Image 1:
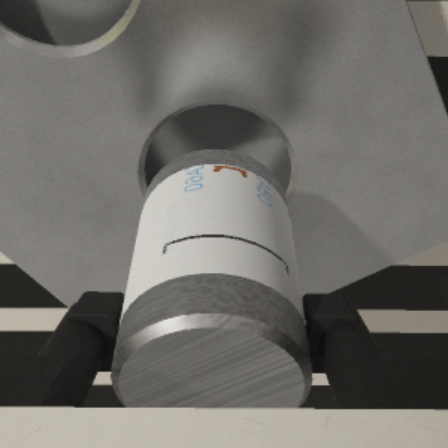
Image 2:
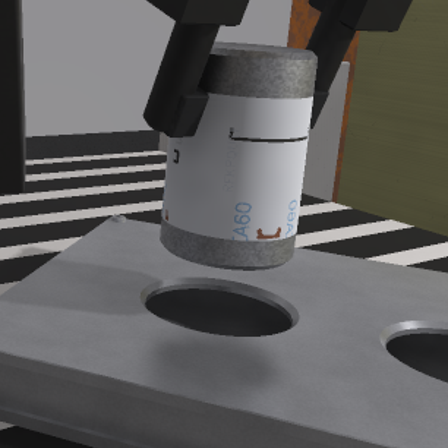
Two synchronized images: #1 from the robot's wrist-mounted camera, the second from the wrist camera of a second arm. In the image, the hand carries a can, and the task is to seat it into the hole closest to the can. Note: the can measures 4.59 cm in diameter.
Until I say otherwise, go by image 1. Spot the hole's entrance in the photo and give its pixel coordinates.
[217, 180]
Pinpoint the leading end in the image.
[216, 212]
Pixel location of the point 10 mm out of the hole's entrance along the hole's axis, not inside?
[217, 196]
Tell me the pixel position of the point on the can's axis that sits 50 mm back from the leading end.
[213, 325]
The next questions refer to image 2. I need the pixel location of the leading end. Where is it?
[225, 250]
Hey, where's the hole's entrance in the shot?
[218, 304]
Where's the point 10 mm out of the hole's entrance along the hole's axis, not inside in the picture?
[221, 277]
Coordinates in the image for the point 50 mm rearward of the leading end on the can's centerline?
[240, 108]
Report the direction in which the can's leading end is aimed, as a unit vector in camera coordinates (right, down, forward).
[-0.06, 0.98, 0.20]
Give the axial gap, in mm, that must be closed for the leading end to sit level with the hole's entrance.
19.9 mm
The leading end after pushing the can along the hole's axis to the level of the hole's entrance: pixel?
[219, 304]
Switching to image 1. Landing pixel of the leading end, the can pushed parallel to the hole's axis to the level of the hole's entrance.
[216, 180]
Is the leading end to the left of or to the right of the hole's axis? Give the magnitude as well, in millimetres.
Left, 0.4 mm
